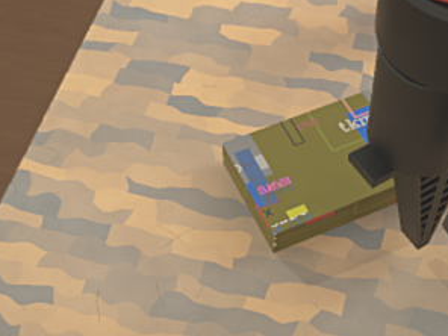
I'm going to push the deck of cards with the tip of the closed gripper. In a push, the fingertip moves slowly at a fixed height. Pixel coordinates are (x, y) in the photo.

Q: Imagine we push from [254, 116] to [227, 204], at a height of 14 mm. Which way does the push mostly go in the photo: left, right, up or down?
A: down

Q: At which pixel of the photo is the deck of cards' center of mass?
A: [323, 167]

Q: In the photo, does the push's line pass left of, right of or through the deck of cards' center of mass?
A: Left of it

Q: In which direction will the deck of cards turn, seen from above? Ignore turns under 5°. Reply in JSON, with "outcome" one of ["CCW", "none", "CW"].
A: {"outcome": "CCW"}
